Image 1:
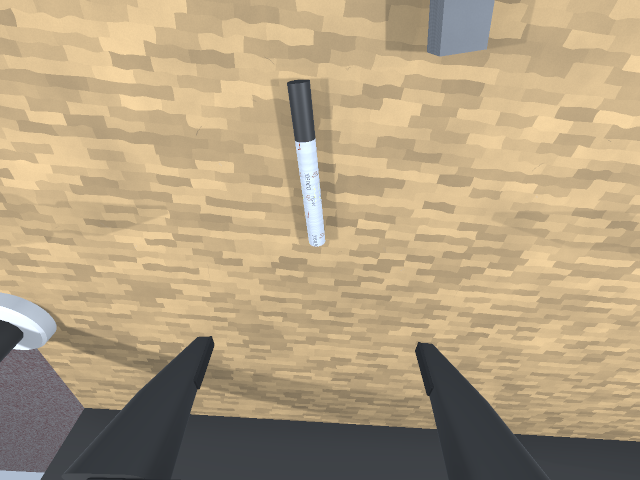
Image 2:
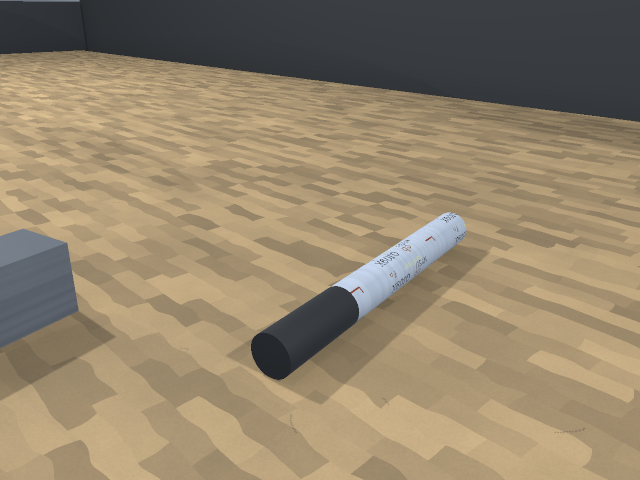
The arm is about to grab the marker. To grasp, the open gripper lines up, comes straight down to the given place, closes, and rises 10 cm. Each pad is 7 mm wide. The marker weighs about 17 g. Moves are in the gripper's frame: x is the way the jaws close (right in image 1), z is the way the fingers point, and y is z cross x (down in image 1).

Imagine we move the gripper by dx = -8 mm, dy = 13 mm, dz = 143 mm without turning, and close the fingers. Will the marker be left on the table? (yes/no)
yes

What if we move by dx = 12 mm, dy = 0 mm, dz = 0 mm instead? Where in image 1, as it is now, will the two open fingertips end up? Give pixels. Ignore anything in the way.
[238, 340] and [441, 346]

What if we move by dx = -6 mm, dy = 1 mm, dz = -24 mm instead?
[182, 391] and [415, 398]
